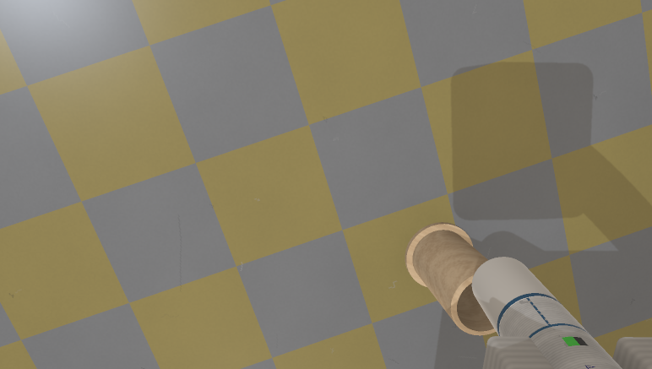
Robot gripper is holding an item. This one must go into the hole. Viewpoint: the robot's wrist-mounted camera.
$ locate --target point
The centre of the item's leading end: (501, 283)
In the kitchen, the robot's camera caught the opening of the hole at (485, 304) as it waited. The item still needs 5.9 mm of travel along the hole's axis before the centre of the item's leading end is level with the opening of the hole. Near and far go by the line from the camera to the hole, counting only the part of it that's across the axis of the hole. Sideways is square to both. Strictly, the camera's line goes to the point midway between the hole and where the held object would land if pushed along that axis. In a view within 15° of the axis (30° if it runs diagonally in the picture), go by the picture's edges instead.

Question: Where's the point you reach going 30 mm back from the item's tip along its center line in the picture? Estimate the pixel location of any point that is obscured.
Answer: (558, 359)

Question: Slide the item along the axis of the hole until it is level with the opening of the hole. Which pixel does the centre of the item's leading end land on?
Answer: (489, 272)

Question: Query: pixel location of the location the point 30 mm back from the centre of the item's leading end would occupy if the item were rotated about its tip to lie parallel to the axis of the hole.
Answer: (586, 360)

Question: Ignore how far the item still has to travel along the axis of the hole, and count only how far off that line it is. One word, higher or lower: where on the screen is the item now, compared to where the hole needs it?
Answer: higher

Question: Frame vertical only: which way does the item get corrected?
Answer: Toward the bottom

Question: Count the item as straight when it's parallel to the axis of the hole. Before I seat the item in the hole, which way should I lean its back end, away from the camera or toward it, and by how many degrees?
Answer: Away from the camera, by 7.5 degrees.

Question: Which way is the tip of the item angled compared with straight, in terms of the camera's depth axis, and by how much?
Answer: Away from the camera, 7.5°

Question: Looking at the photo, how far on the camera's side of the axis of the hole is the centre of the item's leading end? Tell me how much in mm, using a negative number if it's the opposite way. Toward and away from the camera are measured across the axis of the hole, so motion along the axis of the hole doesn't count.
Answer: 7

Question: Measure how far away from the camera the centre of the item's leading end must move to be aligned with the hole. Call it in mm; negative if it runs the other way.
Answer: 7
